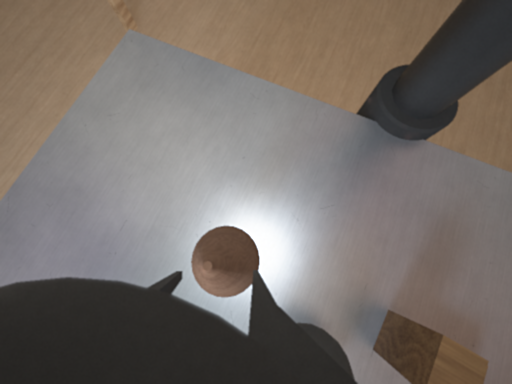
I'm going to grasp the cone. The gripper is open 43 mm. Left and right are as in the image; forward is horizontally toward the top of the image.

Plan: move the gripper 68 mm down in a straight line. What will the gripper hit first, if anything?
The cone
